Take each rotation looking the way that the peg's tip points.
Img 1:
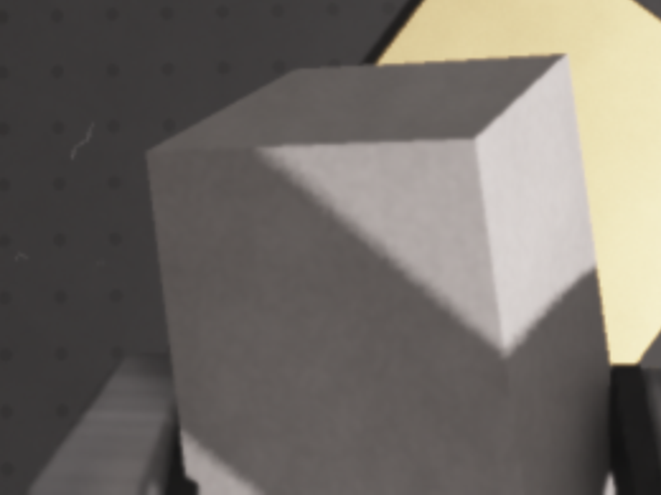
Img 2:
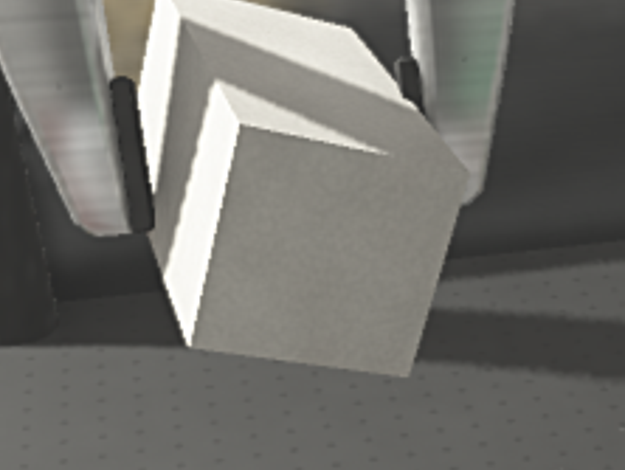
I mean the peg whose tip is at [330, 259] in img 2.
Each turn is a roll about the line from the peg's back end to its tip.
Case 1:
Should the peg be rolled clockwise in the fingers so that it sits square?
Yes

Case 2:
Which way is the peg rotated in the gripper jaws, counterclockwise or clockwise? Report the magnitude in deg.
Counterclockwise, 20 degrees
